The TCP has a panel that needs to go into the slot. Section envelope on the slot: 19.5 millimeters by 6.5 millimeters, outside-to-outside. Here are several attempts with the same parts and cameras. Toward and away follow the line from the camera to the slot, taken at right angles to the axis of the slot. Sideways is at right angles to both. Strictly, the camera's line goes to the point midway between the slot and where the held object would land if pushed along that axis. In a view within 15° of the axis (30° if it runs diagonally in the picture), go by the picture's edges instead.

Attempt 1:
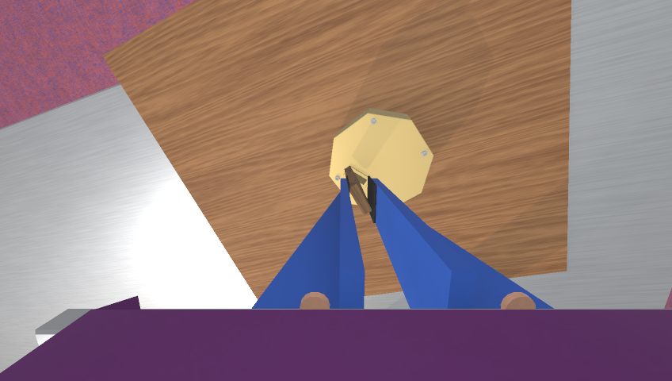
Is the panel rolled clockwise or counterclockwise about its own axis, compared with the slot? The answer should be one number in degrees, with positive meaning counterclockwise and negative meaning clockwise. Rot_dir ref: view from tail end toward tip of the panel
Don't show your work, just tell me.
-28.5
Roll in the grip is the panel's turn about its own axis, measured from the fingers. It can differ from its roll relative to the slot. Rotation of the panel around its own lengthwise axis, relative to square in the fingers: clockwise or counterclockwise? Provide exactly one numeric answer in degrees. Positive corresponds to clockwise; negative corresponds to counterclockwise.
-30.4
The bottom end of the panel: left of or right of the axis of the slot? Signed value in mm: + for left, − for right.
+4.9
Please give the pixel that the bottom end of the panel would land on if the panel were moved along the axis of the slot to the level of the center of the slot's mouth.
(352, 174)

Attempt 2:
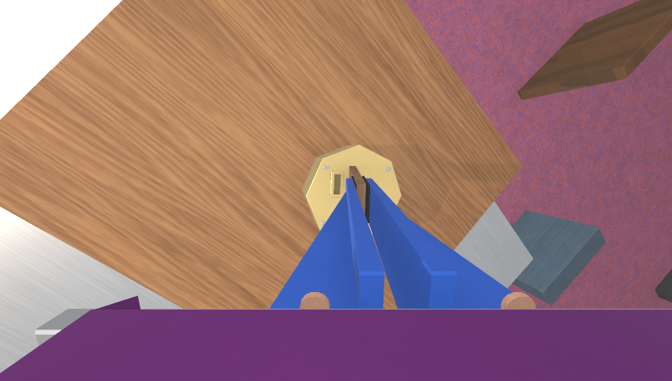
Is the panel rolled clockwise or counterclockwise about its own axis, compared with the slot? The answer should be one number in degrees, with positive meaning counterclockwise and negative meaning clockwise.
+3.0
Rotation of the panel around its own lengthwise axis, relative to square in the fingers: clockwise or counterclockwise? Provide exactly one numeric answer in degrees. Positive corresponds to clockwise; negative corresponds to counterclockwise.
0.0
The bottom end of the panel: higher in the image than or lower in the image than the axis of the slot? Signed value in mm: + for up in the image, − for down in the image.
+13.1
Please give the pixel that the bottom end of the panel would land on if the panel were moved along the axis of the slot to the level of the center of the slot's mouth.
(351, 175)

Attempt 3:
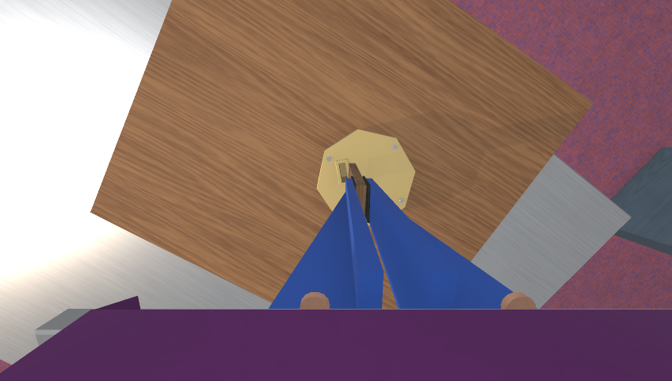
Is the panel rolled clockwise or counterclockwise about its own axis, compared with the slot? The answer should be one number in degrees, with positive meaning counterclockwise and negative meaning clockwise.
-11.5
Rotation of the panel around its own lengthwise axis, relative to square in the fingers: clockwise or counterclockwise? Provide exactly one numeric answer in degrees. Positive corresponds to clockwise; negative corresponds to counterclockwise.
+1.5
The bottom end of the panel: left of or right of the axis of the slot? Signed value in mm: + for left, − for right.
-7.6
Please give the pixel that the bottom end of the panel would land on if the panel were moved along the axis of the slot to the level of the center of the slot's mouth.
(351, 172)

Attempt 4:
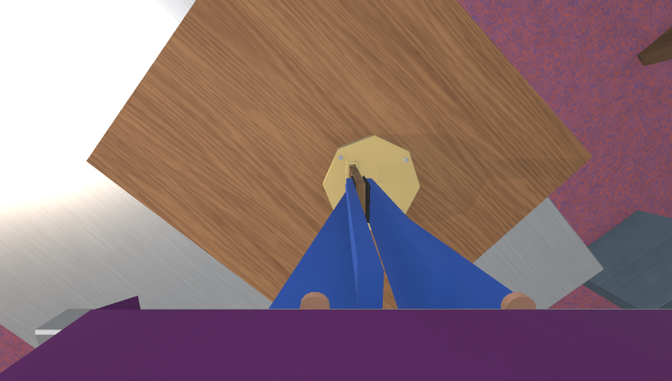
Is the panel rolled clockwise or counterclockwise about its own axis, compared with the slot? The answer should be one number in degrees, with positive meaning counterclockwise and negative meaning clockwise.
+2.7
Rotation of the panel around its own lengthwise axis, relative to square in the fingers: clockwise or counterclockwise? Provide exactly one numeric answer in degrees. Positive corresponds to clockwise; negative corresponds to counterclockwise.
-1.0
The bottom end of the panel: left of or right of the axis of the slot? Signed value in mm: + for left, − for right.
0.0
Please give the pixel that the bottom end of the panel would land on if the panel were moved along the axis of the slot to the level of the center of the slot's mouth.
(351, 174)

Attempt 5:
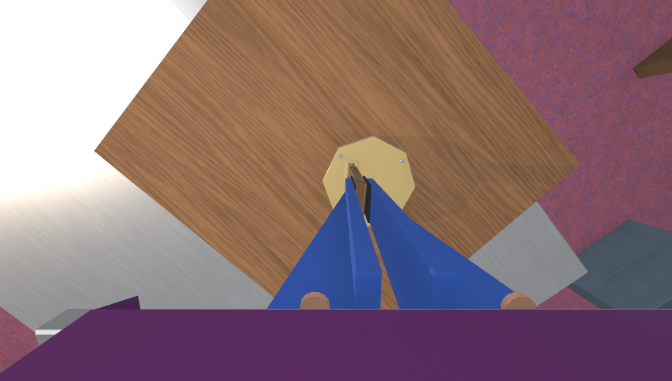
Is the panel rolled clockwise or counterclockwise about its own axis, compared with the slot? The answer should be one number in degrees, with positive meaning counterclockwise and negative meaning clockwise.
0.0
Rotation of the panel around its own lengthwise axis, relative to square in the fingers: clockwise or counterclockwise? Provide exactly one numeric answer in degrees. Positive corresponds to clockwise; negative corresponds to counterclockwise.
+3.8
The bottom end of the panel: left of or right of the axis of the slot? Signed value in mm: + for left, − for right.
+0.1
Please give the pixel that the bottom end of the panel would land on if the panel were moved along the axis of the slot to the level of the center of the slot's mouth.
(350, 172)

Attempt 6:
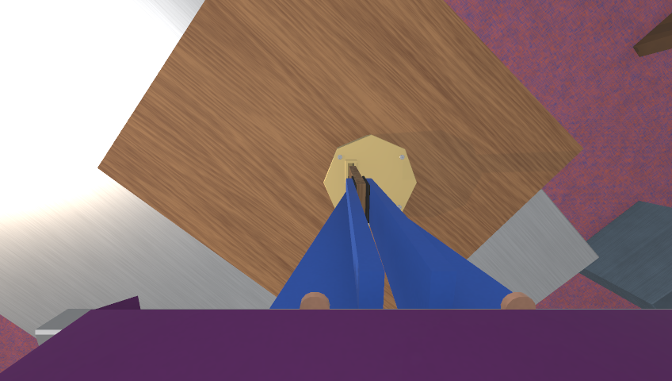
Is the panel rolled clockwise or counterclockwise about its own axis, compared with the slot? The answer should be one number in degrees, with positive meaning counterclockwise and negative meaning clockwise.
0.0
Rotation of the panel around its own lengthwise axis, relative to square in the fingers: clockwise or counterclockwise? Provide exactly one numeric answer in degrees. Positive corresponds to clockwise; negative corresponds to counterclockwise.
0.0
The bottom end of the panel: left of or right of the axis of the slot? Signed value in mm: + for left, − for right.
0.0
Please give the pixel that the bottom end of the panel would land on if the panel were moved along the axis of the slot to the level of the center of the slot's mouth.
(351, 172)

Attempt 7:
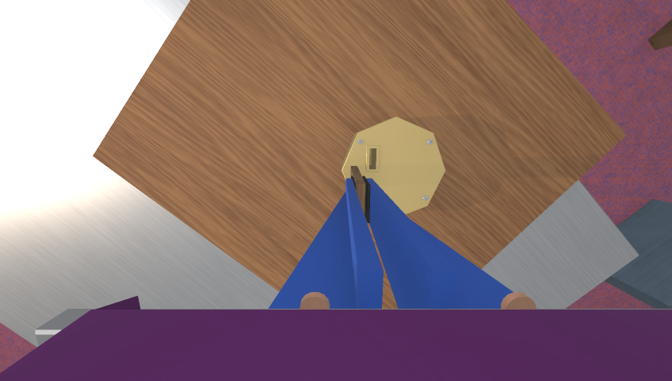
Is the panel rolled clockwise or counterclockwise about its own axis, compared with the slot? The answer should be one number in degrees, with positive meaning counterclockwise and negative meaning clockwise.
0.0
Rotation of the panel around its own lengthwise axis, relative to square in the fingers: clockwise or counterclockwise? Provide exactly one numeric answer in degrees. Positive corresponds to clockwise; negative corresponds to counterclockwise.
0.0
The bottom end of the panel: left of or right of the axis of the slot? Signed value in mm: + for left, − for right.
+17.7
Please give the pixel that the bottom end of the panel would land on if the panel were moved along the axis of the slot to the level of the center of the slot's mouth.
(353, 175)

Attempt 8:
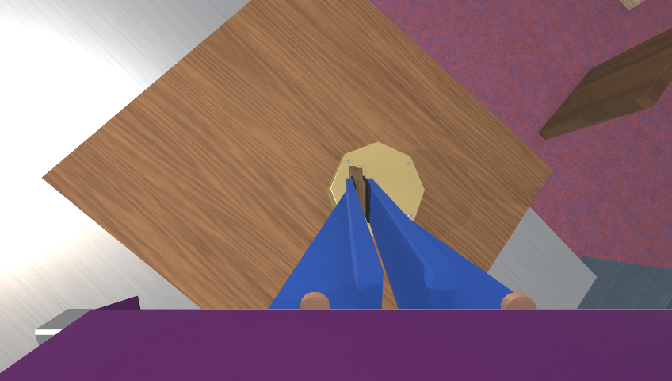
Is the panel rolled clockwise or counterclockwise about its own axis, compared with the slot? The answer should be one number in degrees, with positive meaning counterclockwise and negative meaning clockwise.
+3.1
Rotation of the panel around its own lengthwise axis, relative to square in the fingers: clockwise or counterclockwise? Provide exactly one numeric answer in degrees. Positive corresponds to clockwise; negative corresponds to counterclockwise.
-1.8
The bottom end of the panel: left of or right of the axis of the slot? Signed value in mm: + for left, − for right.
+9.6
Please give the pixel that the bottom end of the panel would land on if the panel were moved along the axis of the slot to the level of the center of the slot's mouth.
(350, 177)
